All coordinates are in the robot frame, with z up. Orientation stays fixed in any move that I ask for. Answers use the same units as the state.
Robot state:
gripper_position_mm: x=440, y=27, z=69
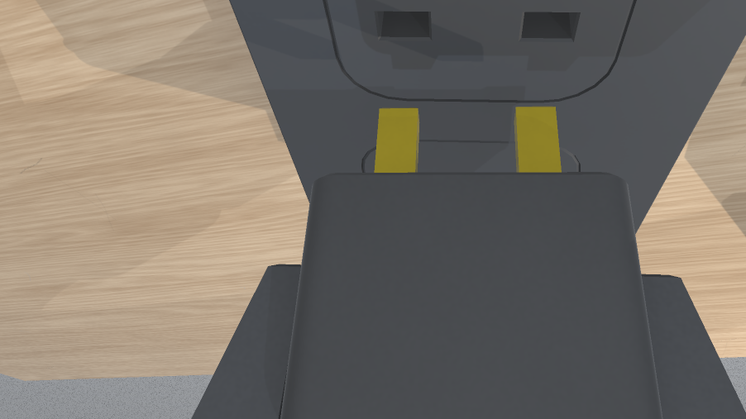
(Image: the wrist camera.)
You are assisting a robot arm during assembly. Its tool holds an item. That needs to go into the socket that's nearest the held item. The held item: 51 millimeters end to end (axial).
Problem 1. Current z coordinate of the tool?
69 mm
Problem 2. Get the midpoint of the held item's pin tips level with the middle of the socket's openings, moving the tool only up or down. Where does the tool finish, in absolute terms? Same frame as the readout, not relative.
x=440, y=27, z=62
